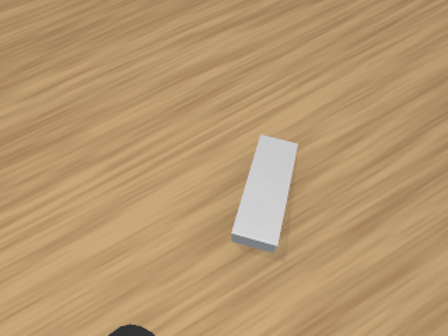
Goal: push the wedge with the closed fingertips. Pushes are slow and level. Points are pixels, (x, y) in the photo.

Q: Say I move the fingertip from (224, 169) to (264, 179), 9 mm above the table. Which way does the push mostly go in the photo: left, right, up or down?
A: right

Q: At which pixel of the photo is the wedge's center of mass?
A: (263, 202)

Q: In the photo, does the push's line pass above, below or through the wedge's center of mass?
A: Above it

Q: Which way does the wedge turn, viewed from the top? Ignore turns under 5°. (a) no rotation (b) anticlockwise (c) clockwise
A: c
